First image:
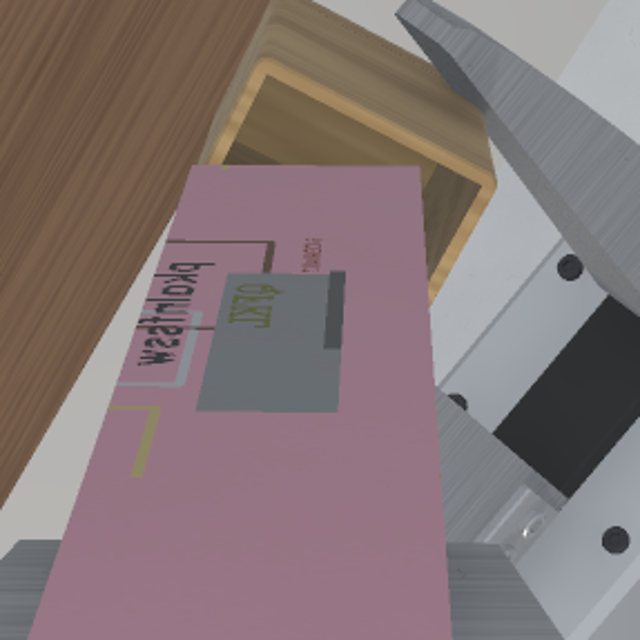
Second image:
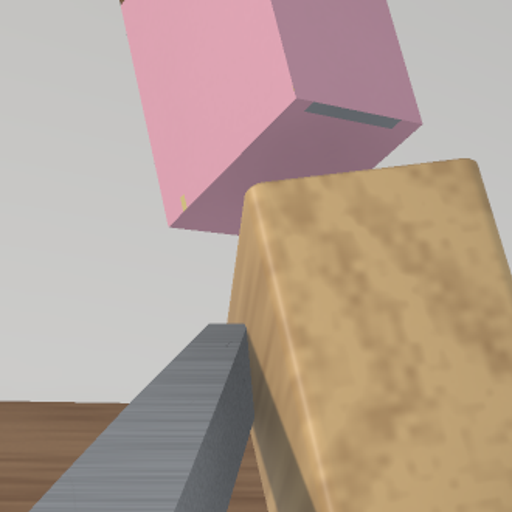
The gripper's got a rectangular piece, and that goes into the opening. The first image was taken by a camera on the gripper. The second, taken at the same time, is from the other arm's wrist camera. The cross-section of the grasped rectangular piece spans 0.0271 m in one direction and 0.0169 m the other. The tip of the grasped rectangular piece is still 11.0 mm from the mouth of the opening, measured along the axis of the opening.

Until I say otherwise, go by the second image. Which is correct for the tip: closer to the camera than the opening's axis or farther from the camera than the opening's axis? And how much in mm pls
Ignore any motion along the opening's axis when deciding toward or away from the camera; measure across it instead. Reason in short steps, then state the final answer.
The second image: tip at (293, 176), opening at (342, 248)
The first image: tip at (306, 234), opening at (338, 200)
Let g be the gap along the axis, d the offset away from the second image's camera, and s the offset to the right in the second image
s ≈ -3.3 mm
In the second image it looks 9.1 mm out along the axis: 0.9 g - 0.43 d - 0.01 s = 9.1
In the first image it looks -3.6 mm across the axis (right is positive): -0.8 d + 0.6 s = -3.6
Solving: g = 11.0 mm, d = 2.0 mm
Final answer: farther, 2.0 mm
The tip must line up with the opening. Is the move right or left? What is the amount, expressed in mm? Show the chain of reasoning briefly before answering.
Tip at (293, 176), opening at (342, 248)
Gap along the axis ≈ 11.0 mm
Pushed straight in, it lands at (315, 263)
Its miss has a component of 30.4 px left
Scale that way ≈ 9.2 px/mm
Offset = 30.4 / 9.2 = 3.3 mm
Final answer: right, 3.3 mm
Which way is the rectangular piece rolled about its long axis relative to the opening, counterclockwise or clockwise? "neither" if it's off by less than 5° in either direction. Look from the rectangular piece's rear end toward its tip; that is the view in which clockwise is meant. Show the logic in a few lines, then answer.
Across its tip, its midline runs from (228, 166) to (352, 186)
Matched to the opening, that would run from (217, 185) to (365, 168)
So it's rolled about 27° counterclockwise
Final answer: counterclockwise
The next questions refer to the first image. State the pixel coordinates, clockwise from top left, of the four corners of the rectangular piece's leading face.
(192, 164), (419, 166), (417, 302), (196, 300)
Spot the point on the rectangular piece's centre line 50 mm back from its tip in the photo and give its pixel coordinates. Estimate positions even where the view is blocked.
(288, 382)
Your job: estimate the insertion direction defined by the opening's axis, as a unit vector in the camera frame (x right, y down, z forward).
[0.01, -0.43, 0.90]
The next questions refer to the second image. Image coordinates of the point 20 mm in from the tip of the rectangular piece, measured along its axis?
(255, 29)
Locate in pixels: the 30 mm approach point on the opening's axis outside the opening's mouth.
(282, 20)
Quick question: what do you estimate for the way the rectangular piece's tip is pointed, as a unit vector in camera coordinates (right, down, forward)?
[0.26, 0.91, -0.32]
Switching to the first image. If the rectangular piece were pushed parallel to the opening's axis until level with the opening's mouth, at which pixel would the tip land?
(309, 209)
